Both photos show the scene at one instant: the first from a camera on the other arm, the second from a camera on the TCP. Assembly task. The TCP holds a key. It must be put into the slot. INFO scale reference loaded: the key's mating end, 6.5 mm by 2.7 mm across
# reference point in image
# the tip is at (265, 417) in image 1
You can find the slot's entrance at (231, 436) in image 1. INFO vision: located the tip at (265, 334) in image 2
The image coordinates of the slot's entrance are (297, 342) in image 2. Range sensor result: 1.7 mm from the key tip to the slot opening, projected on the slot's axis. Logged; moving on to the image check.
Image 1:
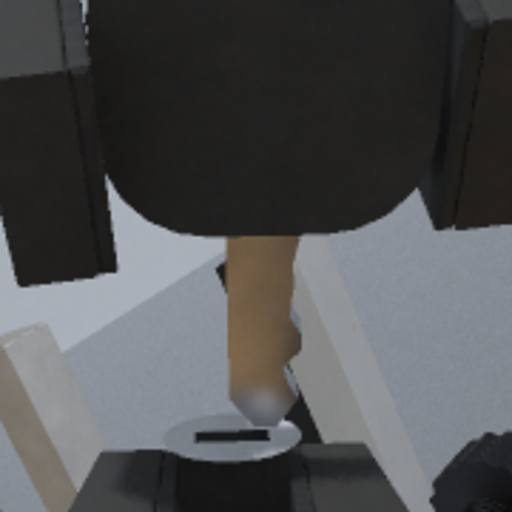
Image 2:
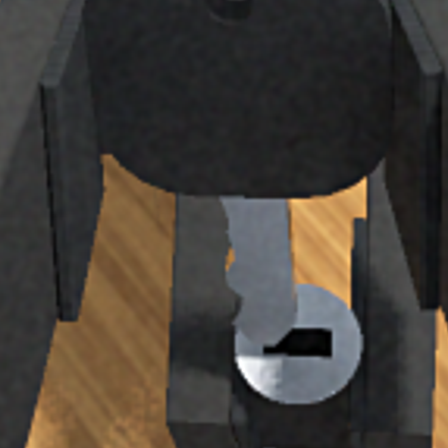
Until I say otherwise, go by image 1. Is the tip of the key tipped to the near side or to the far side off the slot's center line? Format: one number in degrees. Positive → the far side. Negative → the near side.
17
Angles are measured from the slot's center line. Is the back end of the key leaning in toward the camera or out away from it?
toward
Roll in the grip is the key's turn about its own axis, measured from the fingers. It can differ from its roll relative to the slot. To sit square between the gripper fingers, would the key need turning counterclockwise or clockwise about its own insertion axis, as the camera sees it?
Counterclockwise
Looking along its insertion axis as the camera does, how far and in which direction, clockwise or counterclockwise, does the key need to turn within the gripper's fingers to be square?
It needs to turn 8° counterclockwise in the fingers.
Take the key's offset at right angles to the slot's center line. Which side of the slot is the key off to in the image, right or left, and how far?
Right, 3.1 mm
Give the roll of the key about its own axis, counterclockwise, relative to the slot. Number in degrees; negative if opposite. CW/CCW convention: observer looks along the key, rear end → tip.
0
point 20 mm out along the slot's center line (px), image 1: (223, 215)
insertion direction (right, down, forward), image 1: [0.04, 0.95, 0.31]
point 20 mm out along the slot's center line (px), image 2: (284, 239)
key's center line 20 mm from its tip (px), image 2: (250, 176)
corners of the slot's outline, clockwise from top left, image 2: (264, 326), (332, 329), (331, 357), (262, 354)
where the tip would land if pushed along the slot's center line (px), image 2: (266, 342)
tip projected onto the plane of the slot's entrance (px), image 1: (266, 434)
